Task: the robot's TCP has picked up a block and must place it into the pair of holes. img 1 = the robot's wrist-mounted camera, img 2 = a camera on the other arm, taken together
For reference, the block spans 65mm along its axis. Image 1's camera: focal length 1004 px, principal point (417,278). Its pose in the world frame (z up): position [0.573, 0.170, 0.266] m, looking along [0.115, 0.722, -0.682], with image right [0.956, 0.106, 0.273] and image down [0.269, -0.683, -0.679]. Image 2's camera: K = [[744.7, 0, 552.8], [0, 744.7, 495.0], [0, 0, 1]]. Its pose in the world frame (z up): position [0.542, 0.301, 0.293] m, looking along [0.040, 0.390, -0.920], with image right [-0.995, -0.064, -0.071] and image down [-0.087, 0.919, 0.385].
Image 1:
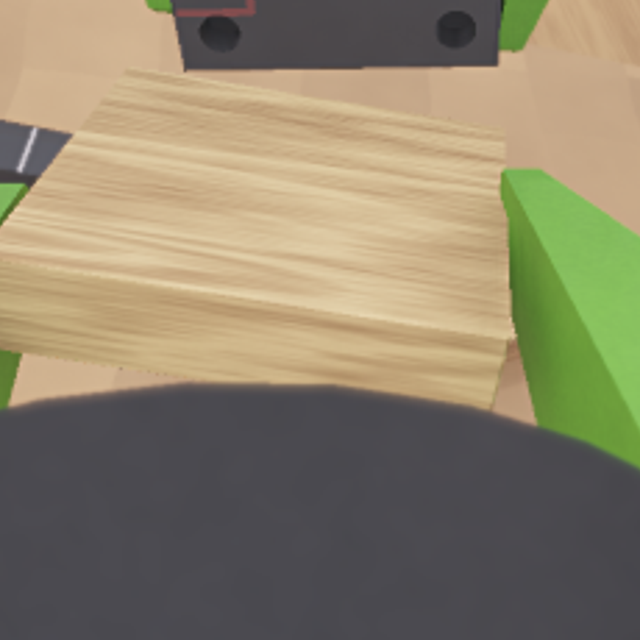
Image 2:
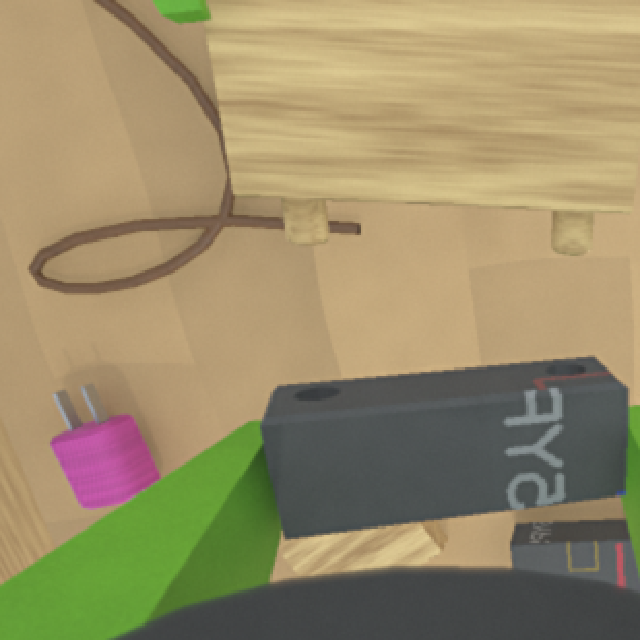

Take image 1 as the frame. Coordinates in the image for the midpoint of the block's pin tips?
(320,115)
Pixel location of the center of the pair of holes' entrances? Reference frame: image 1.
(337,32)
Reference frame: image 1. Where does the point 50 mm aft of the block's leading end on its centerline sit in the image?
(267,273)
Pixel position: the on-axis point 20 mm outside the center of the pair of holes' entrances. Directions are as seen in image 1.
(330,87)
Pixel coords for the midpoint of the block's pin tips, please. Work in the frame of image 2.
(441,246)
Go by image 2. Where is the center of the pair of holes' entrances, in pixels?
(445,381)
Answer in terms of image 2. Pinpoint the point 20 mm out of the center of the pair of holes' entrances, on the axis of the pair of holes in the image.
(434,265)
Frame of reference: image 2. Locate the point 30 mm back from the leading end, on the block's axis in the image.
(436,39)
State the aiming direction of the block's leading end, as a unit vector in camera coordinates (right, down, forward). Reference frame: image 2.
[-0.05, 0.83, 0.55]
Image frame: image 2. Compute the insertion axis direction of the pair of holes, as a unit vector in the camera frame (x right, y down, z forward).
[0.03, 0.90, 0.44]
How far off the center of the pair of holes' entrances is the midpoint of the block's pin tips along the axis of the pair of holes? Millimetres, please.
22.5 mm
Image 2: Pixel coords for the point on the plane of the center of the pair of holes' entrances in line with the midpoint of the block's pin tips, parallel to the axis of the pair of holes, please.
(453,374)
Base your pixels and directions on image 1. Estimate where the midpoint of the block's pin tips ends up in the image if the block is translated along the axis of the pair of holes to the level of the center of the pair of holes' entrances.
(329,50)
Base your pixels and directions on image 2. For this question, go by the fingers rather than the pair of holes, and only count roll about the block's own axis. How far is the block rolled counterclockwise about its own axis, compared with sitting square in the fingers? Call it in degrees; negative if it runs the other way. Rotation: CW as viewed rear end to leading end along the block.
-7
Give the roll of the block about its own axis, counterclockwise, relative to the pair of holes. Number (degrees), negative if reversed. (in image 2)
-9
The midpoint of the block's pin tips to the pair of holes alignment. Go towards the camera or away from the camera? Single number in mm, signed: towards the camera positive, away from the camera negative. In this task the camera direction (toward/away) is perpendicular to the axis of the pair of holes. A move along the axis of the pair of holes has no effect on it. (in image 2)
4.0
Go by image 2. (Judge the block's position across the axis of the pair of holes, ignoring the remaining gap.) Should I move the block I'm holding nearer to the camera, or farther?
I should move it nearer.
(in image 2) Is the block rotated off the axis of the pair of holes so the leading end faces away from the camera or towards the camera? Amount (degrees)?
Away, 8°
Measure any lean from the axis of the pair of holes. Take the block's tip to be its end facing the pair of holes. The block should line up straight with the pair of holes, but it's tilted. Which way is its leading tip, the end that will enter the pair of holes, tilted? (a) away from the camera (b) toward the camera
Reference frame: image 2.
a
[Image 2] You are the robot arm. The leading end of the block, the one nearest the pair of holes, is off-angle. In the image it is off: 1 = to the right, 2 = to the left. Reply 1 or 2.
2
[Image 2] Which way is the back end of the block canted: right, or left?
It's canted right.
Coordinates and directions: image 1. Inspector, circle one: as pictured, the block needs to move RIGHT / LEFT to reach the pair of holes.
Right
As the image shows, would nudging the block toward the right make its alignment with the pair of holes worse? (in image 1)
No
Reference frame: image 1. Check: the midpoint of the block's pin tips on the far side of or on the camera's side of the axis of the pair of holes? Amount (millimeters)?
Far side, 4.2 mm
